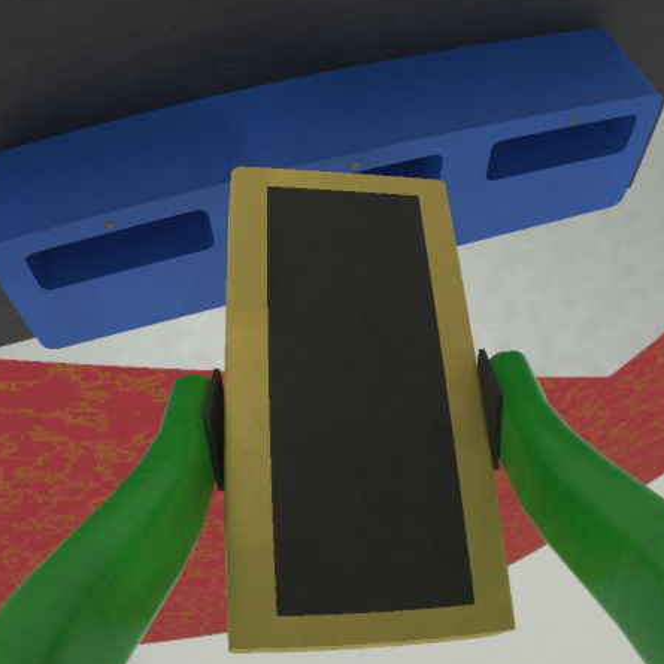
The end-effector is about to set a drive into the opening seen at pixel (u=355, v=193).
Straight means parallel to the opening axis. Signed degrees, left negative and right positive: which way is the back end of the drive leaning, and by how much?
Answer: -14°

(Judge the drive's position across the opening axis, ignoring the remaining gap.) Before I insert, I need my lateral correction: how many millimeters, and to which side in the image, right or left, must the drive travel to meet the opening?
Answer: 4.1 mm, right

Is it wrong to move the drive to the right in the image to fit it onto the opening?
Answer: No

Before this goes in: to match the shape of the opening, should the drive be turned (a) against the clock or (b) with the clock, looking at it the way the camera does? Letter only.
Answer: a

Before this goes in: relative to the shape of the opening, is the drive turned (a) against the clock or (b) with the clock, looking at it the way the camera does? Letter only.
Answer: b

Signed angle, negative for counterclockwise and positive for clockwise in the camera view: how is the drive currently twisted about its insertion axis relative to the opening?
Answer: 10°

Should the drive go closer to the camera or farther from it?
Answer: Farther

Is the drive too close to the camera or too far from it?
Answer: Too close

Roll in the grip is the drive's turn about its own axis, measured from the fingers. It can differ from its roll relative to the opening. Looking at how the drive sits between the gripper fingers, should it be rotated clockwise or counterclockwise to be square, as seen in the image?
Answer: Counterclockwise

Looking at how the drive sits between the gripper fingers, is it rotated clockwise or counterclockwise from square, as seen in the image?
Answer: Clockwise
